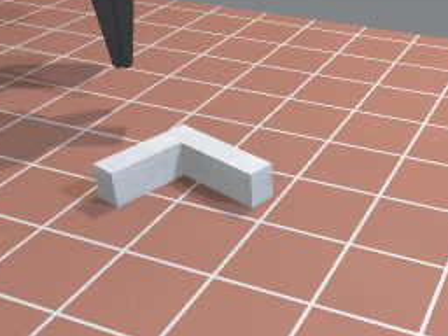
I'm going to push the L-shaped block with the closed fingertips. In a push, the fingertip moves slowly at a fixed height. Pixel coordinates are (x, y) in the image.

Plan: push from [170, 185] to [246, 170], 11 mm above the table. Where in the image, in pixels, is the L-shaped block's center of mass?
[186, 166]

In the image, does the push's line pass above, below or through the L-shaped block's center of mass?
Below it

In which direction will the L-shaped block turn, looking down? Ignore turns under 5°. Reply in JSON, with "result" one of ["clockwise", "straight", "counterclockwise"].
{"result": "counterclockwise"}
